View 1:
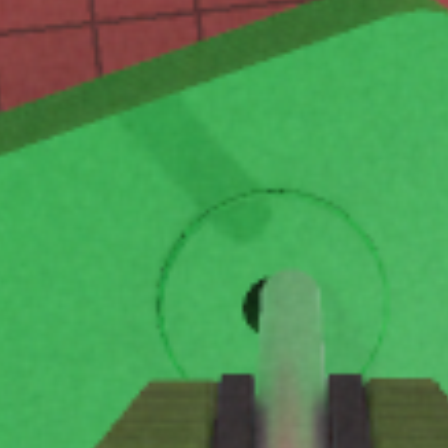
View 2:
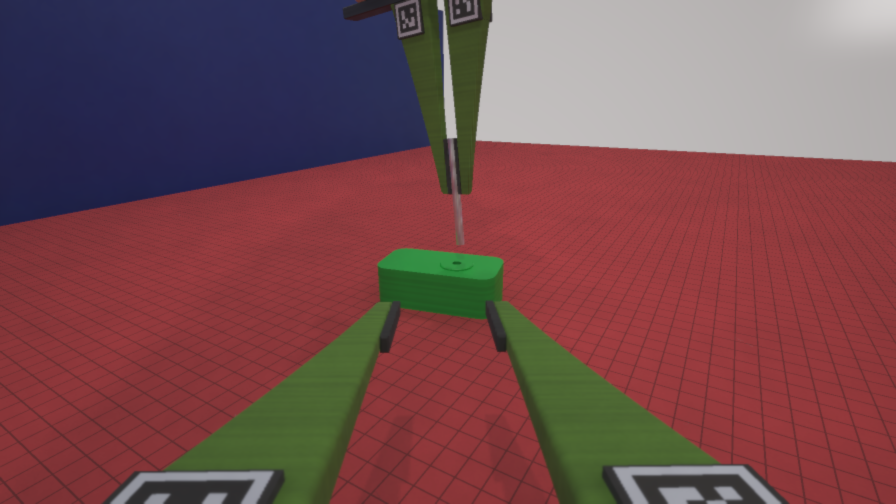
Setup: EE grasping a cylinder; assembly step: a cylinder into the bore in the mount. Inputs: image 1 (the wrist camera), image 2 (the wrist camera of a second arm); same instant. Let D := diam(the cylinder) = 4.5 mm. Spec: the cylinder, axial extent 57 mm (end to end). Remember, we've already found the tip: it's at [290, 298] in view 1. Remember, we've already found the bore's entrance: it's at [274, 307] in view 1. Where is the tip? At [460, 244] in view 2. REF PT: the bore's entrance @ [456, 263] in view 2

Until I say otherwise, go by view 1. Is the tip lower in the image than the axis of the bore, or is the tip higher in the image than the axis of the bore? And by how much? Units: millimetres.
higher, 3 mm
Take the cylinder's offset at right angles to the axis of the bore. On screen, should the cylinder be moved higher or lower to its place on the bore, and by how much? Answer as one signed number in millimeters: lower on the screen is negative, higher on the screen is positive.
-3 mm
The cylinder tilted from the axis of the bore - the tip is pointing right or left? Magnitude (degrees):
right, 6°
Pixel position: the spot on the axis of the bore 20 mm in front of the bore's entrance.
[301, 377]
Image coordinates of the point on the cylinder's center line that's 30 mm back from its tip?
[291, 417]
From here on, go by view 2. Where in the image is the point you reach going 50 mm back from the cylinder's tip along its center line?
[452, 152]
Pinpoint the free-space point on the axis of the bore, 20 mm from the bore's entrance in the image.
[456, 228]
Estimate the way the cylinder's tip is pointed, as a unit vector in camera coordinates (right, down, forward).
[0.09, 0.96, 0.27]
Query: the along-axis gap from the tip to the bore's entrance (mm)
10 mm
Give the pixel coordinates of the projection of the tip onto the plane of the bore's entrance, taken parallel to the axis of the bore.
[460, 261]
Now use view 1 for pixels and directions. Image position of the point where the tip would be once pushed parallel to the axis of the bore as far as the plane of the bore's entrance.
[277, 266]
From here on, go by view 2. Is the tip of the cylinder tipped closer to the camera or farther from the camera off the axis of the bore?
closer
